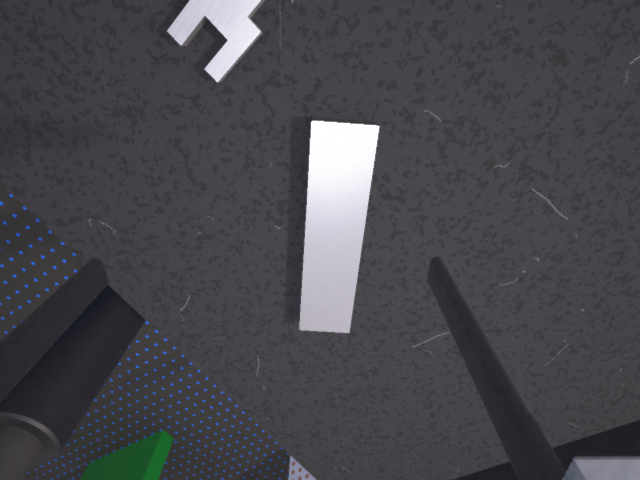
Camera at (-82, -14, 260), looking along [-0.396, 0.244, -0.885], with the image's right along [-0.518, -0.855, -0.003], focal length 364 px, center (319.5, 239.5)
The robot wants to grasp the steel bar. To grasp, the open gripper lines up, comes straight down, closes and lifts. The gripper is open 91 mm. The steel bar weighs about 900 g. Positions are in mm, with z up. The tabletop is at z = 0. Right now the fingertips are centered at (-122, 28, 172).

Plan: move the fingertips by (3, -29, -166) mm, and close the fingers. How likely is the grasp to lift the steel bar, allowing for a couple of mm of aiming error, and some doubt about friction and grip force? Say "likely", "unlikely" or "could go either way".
unlikely

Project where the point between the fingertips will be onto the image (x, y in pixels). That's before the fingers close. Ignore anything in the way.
(332, 113)

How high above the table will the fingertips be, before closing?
7 mm

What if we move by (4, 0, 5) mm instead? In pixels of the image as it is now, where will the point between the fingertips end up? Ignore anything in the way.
(255, 268)

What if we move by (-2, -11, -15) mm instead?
(307, 232)
